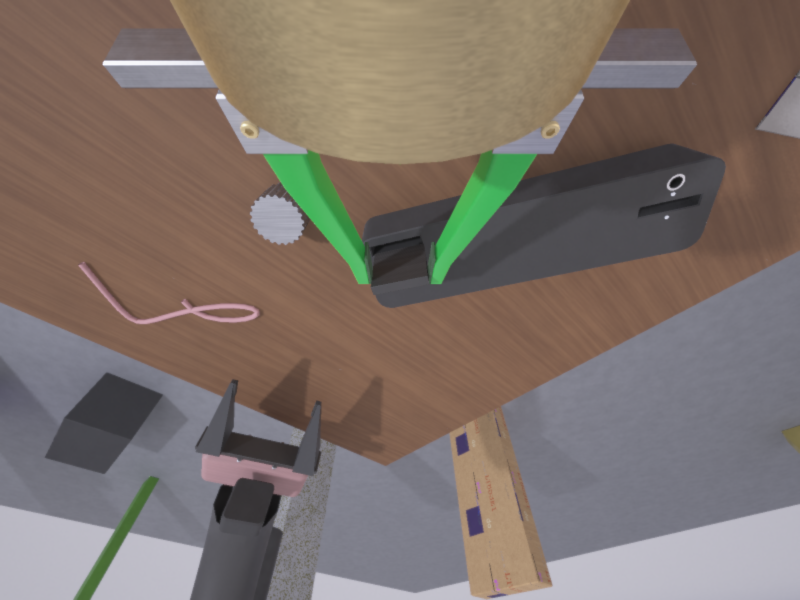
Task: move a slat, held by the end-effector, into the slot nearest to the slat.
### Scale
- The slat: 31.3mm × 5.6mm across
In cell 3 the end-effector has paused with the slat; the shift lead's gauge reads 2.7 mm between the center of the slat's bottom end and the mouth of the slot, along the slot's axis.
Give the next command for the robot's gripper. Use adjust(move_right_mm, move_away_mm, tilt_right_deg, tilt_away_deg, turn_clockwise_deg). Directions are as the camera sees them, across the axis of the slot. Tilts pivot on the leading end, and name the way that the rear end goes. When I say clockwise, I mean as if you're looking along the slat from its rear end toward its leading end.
adjust(-2.5, -2.6, 0, -1, 0)

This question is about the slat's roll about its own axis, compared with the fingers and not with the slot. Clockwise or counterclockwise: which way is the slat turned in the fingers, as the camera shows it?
counterclockwise
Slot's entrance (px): (396, 246)
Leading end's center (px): (400, 252)
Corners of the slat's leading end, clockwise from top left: (374, 253), (423, 243), (425, 250), (377, 261)
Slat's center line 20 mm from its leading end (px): (399, 270)
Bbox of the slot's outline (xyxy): [370, 236, 422, 256]
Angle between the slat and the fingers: 60°
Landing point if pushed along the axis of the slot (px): (400, 250)
